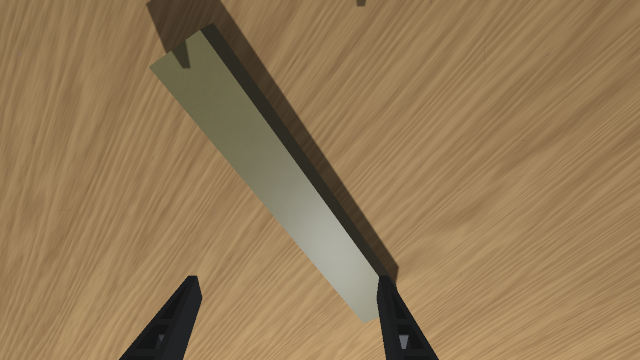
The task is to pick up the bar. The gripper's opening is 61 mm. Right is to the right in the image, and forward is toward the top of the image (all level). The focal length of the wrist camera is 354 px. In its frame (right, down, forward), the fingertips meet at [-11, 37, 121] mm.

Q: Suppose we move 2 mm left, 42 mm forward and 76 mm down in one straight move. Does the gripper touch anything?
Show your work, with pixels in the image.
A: Path of the gripper's tip: [288, 287] to [292, 97]
Height above the table: 81 mm to 5 mm
After 70 mm, a finger hits the bar at [214, 113].
Answer: Yes.

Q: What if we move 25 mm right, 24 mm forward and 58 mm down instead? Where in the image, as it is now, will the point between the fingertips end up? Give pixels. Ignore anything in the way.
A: [350, 148]

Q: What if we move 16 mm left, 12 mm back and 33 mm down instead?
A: [259, 247]

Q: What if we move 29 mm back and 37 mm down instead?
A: [297, 268]

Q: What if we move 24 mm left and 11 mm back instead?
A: [222, 308]

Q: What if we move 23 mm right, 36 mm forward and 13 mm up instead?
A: [365, 229]

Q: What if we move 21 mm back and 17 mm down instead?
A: [294, 292]

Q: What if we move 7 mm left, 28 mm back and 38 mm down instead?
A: [282, 266]
